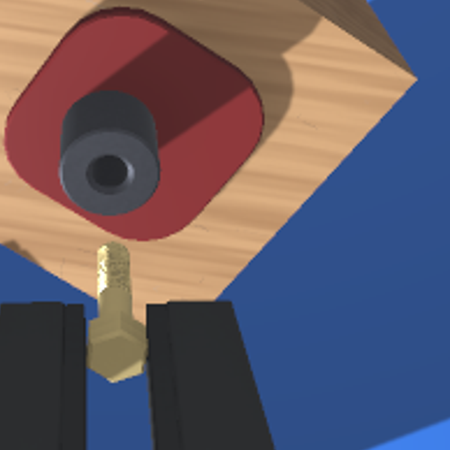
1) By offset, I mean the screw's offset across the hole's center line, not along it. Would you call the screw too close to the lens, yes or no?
No
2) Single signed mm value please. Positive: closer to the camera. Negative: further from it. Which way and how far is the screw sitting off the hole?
-1.6
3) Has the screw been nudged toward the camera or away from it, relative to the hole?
Away from it
